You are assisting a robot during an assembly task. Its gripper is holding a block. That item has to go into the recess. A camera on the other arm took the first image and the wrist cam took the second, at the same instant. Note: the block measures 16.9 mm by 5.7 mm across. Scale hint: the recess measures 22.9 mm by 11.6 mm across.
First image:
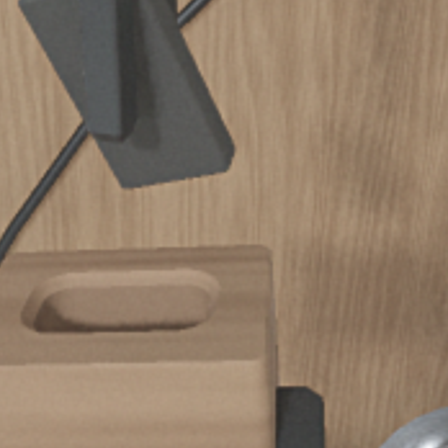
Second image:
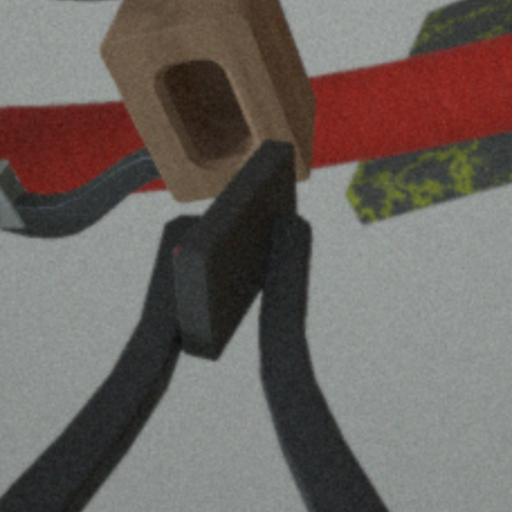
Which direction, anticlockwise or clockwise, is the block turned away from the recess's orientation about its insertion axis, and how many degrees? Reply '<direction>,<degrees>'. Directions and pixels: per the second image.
clockwise,11
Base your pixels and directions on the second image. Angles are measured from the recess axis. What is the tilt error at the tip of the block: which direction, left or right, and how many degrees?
Right, 18°
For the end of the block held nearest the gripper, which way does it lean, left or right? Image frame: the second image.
left
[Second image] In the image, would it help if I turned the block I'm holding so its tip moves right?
No
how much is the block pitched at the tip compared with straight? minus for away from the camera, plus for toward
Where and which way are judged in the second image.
-10°
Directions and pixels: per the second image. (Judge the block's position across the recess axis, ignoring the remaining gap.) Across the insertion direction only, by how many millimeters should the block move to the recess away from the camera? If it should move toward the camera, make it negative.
-1.0 mm
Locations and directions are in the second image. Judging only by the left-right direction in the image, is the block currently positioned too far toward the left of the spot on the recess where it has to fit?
No
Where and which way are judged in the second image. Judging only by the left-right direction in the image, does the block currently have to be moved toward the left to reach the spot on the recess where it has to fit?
Yes
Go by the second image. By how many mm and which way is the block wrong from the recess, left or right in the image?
14.8 mm right
